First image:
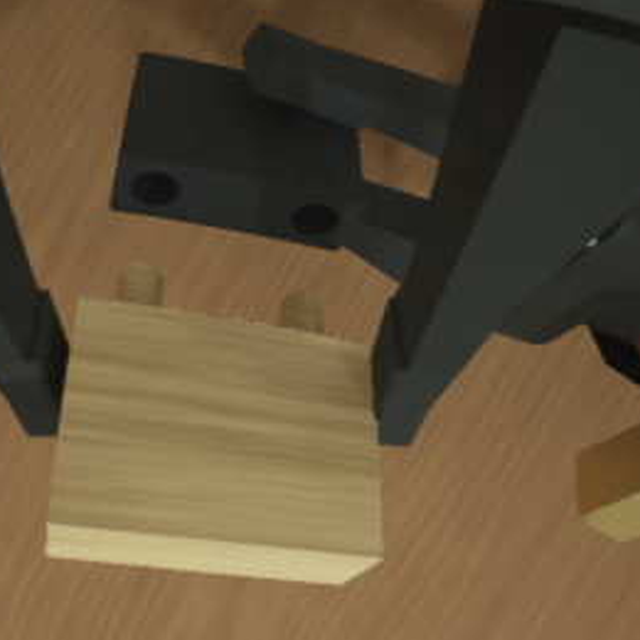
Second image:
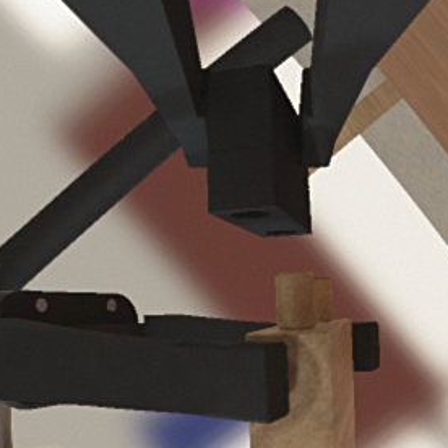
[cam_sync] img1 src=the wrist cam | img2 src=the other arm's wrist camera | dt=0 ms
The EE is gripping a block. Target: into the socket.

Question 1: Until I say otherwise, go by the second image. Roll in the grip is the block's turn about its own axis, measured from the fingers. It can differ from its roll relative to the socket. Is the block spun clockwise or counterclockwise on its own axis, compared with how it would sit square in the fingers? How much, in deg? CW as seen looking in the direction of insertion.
Clockwise, 15 degrees
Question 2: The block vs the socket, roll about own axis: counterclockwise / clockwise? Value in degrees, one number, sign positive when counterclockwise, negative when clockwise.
0
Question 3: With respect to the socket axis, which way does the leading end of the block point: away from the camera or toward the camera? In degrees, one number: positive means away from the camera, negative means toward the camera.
0
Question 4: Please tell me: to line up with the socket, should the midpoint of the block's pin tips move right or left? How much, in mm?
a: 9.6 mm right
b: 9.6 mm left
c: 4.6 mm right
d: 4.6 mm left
b
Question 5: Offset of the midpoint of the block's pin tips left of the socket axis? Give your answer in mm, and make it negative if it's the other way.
-9.6
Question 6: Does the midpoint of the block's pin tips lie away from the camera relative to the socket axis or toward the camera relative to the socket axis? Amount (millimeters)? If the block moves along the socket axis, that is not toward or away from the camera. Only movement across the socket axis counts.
Toward, 2.4 mm
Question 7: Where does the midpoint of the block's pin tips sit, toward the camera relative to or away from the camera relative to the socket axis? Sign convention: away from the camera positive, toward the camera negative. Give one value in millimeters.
-2.4
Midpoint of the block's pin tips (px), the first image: (222, 288)
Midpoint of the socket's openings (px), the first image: (236, 203)
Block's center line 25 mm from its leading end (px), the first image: (217, 398)
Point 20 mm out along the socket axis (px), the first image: (232, 282)
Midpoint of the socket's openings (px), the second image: (268, 224)
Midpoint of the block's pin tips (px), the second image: (306, 275)
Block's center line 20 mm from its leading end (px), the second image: (309, 352)
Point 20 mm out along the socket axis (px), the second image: (271, 299)
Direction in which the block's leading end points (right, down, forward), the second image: [-0.04, -0.99, 0.15]
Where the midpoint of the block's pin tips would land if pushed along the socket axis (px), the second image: (303, 221)
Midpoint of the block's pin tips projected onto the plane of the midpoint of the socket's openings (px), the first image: (225, 234)
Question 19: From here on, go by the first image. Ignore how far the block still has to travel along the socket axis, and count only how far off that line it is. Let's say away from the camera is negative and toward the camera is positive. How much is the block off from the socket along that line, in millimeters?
-9.7 mm
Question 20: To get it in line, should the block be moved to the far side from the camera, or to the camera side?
To the camera side, 9.7 mm.
